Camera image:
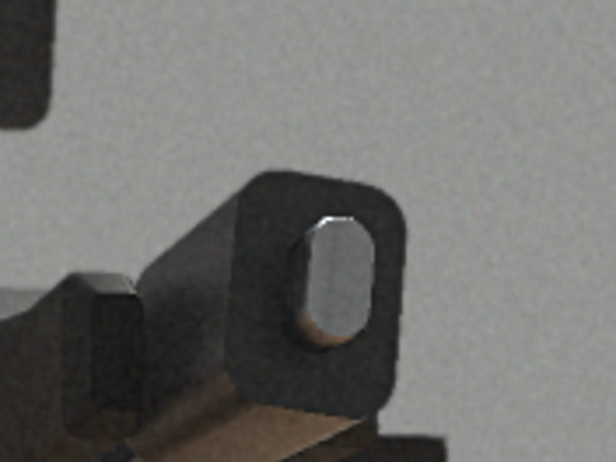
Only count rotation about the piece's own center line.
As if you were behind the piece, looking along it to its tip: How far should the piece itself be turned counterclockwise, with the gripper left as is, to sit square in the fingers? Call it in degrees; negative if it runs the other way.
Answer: -7
